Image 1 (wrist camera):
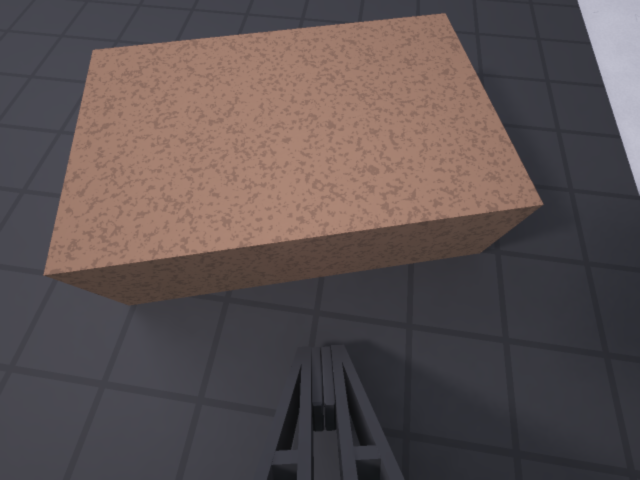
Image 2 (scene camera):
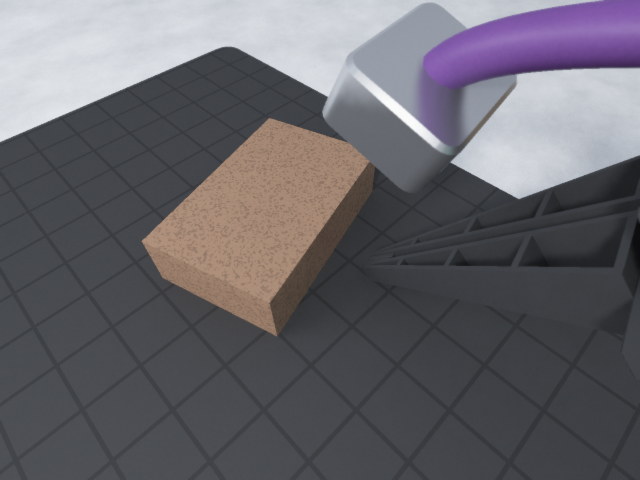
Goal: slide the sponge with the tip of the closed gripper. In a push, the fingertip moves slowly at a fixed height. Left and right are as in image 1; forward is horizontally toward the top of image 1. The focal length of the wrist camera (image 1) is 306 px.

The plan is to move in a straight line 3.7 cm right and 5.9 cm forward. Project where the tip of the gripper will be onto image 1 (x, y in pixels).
(428, 171)

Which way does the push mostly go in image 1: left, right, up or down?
up

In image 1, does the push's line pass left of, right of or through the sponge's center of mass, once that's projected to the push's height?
Right of it

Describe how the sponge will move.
It slides, and turns counterclockwise by about 25° (seen from above).
